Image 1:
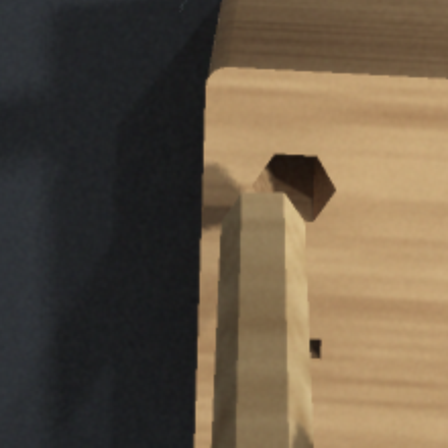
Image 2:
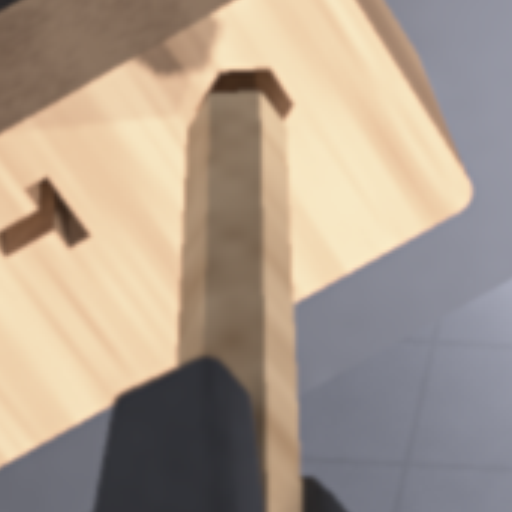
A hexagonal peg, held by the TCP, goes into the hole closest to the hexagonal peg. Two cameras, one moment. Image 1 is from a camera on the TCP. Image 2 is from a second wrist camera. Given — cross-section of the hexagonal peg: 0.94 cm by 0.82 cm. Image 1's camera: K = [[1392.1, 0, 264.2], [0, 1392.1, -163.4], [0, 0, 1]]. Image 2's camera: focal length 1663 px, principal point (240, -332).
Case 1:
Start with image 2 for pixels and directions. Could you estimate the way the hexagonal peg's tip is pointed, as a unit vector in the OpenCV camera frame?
[0.00, -0.41, 0.91]
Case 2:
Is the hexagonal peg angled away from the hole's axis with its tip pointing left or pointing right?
Right
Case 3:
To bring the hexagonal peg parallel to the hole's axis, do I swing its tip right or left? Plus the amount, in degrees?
7° left
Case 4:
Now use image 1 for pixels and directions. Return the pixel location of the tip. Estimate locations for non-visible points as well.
(262, 219)
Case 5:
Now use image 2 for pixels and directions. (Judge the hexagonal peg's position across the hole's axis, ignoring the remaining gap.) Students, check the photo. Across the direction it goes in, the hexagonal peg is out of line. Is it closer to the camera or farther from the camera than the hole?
Closer
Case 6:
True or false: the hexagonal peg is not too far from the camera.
True
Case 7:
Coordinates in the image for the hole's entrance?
(244, 107)
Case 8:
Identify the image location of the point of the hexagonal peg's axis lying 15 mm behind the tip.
(236, 239)
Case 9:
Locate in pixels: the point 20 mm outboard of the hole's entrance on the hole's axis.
(270, 232)
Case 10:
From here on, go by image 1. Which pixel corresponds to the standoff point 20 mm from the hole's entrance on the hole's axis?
(290, 285)
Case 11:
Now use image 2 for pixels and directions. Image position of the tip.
(236, 124)
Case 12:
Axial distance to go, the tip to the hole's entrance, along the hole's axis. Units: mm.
8 mm
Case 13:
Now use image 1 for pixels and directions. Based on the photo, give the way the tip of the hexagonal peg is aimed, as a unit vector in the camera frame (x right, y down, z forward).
[0.00, -0.41, 0.91]
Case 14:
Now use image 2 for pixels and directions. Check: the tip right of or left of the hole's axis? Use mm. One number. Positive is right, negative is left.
-1
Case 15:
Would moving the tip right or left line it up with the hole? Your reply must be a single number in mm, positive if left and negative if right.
-1
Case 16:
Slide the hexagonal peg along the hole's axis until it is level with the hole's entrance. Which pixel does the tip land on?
(228, 81)
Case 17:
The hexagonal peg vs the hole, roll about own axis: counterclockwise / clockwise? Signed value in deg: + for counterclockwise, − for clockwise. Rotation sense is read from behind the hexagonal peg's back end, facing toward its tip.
2
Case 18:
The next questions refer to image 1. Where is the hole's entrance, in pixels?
(294, 187)
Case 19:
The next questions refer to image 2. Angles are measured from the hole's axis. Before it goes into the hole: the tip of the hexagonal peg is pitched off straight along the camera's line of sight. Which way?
Toward the lens
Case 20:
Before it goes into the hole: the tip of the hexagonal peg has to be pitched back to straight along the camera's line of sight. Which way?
Away from the lens
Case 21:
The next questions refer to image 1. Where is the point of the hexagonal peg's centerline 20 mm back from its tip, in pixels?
(262, 351)
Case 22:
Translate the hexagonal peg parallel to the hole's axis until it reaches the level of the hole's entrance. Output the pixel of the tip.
(265, 185)
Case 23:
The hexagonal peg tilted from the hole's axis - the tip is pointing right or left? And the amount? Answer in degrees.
3° left
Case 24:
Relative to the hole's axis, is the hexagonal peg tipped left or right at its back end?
Right
